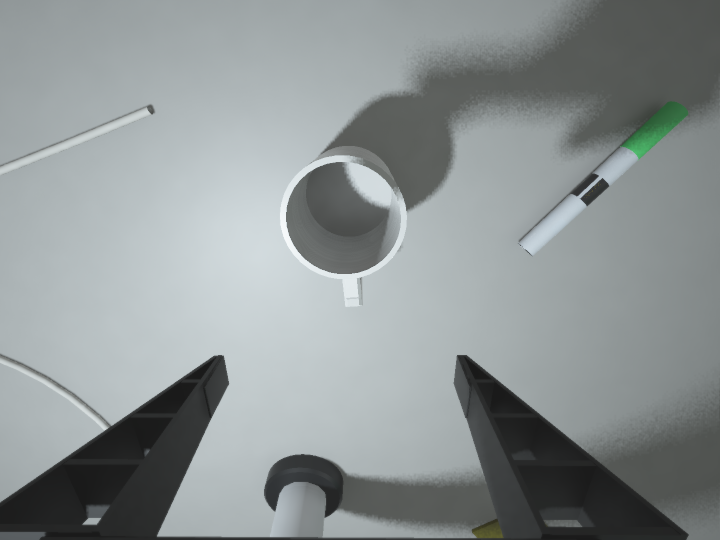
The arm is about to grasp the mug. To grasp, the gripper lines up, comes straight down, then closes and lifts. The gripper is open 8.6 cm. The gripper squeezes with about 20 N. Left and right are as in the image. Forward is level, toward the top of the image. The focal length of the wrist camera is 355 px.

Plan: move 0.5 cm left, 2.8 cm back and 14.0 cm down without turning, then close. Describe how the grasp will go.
It's held firmly, and lifts cleanly.

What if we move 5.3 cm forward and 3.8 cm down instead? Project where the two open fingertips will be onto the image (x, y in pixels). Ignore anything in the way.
(240, 208) and (446, 206)

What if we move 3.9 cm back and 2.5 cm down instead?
(256, 401) and (434, 401)

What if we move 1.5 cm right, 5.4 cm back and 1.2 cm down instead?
(283, 447) and (468, 447)

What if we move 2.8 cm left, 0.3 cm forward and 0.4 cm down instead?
(158, 354) and (381, 354)
